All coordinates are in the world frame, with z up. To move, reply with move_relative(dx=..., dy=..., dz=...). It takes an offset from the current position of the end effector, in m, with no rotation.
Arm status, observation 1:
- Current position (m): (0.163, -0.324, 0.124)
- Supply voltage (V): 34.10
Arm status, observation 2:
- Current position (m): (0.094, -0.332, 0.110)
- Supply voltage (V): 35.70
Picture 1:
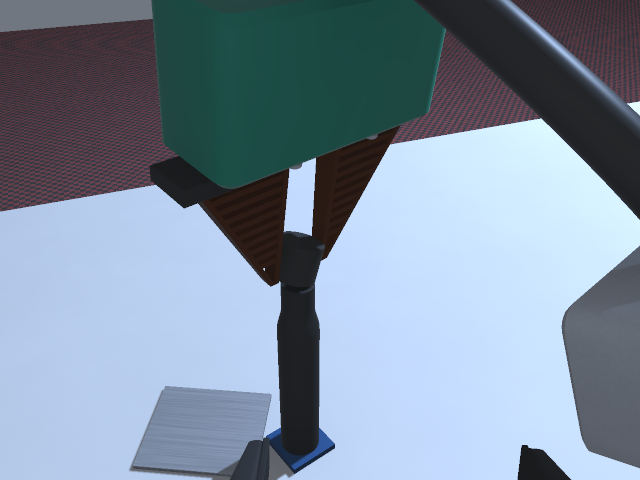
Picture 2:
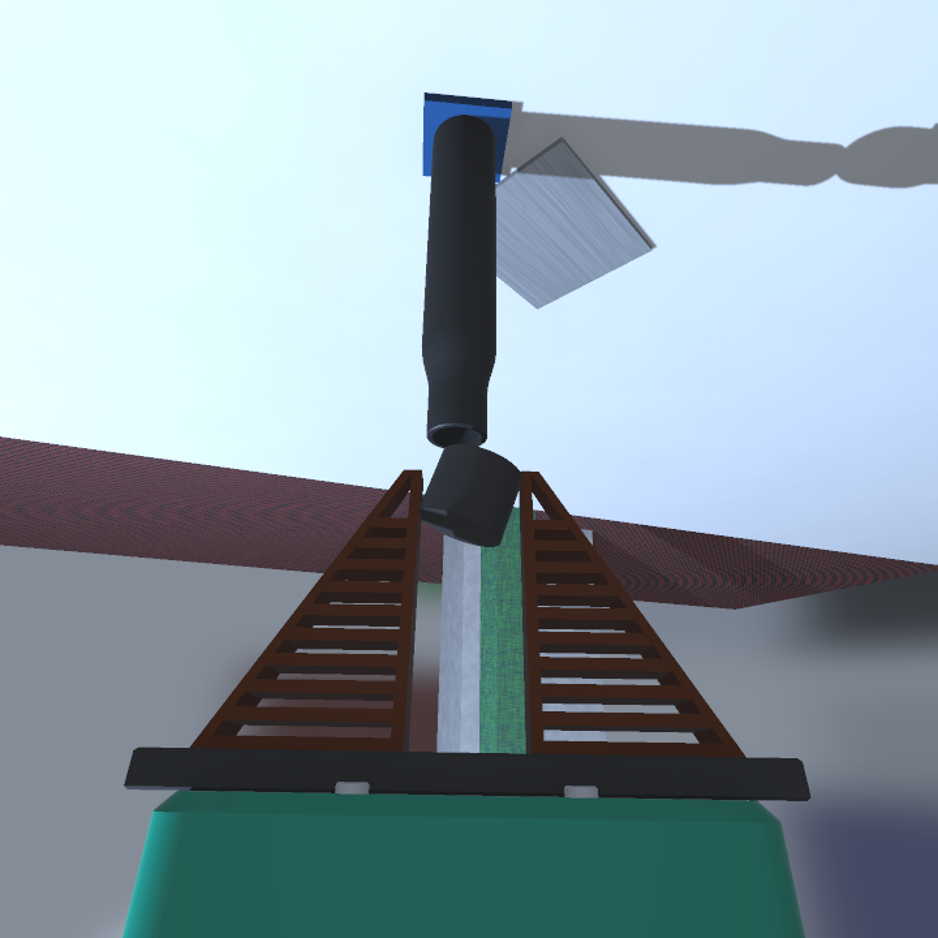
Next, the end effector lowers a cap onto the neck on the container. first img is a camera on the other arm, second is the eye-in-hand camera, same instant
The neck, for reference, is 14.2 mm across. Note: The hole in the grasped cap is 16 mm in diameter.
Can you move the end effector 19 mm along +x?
move_relative(dx=0.019, dy=0.000, dz=0.000)
